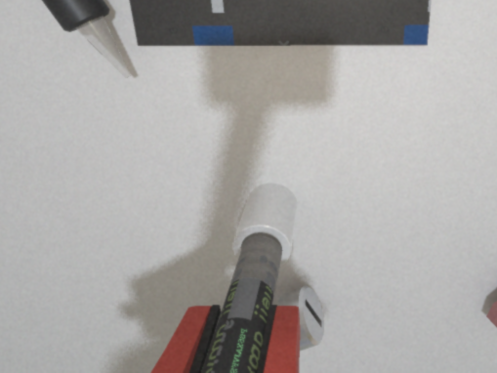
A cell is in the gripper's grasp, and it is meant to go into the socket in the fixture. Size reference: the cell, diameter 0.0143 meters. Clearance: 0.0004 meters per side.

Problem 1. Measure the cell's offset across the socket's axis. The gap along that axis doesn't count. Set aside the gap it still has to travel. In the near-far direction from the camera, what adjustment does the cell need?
Move it farther from the camera.
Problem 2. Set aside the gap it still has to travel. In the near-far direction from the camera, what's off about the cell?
It's too near the camera.
